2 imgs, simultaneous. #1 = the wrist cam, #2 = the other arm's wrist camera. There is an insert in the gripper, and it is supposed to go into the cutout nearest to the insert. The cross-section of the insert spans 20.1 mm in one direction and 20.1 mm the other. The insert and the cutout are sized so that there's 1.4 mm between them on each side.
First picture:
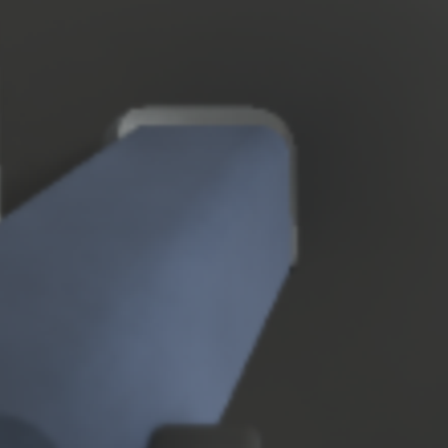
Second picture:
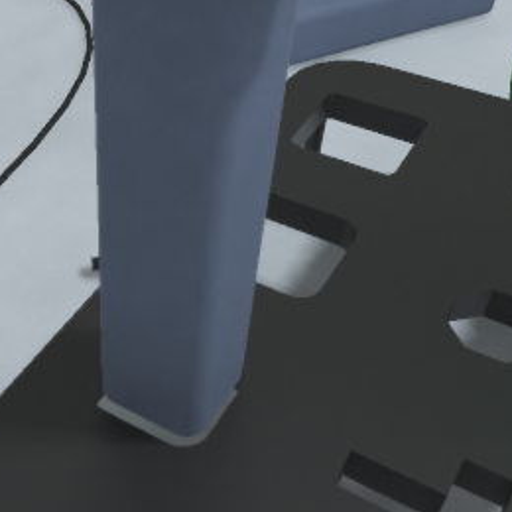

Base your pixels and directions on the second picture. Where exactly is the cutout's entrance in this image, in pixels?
[168, 382]
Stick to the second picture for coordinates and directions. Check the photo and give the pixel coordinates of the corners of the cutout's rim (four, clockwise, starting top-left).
[146, 318], [254, 367], [193, 456], [80, 397]
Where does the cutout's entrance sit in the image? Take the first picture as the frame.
[199, 202]
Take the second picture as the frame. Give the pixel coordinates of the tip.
[172, 379]
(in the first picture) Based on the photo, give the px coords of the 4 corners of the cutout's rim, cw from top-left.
[101, 107], [294, 107], [297, 294], [107, 294]
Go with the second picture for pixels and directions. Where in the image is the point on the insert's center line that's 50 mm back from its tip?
[186, 151]
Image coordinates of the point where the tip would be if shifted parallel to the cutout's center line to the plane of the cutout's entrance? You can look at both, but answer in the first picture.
[207, 204]
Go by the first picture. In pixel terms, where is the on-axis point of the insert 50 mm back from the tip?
[106, 326]
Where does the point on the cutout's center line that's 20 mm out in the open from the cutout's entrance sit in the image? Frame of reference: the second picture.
[172, 305]
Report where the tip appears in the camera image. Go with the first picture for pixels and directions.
[205, 207]
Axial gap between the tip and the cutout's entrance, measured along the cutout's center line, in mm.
1.8 mm
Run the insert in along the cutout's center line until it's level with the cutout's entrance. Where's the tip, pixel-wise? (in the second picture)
[171, 385]
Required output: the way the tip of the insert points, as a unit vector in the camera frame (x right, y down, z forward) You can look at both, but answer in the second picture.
[0.05, 0.69, 0.72]
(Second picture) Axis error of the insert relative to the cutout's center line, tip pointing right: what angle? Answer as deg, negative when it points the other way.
0
